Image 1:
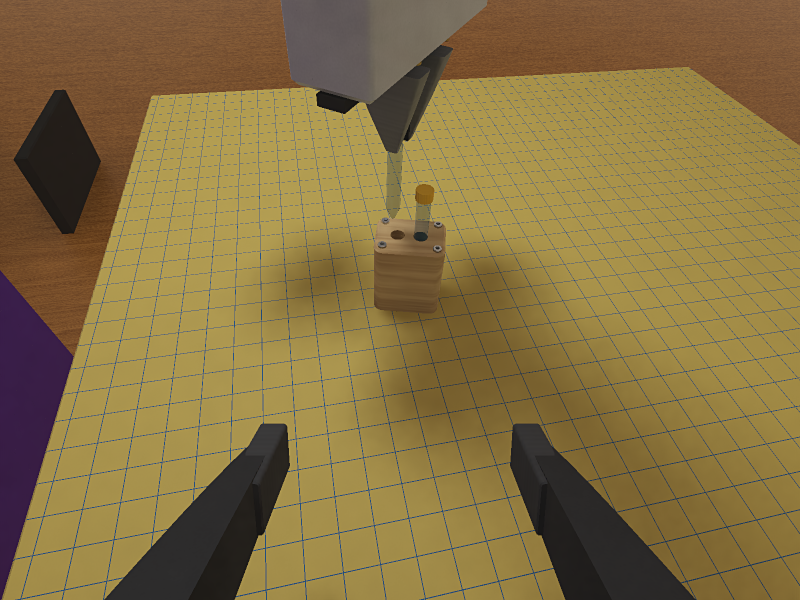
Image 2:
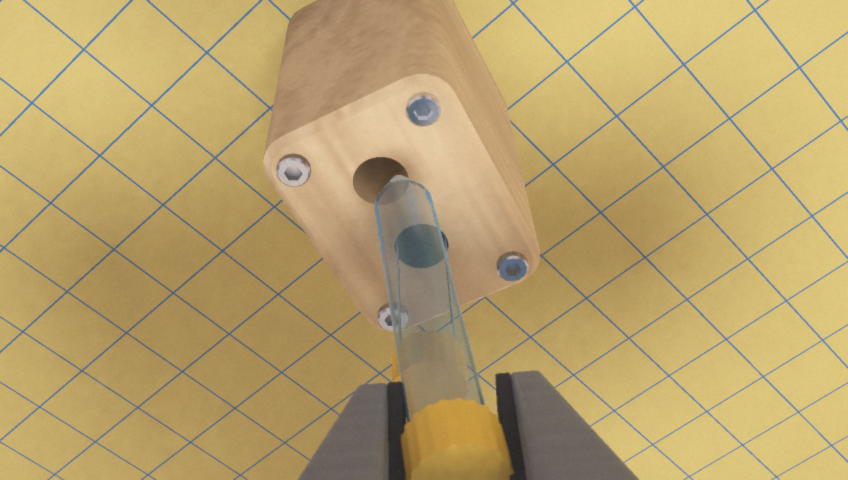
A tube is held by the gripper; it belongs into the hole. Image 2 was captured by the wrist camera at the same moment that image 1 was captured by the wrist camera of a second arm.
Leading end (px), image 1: (392, 217)
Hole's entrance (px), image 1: (397, 234)
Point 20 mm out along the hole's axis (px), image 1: (398, 210)
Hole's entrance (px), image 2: (380, 181)
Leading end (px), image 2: (398, 181)
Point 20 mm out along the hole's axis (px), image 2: (381, 248)
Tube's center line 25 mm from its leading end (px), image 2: (416, 267)
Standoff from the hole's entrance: 9.7 mm
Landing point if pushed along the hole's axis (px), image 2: (397, 150)
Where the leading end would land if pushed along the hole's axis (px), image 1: (392, 229)

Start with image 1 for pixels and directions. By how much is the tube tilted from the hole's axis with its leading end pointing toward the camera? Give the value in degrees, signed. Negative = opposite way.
+5.4

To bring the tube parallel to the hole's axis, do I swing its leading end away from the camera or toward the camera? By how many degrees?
Away, 5.4°

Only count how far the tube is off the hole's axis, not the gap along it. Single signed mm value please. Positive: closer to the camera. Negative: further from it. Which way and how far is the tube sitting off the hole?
-5.4
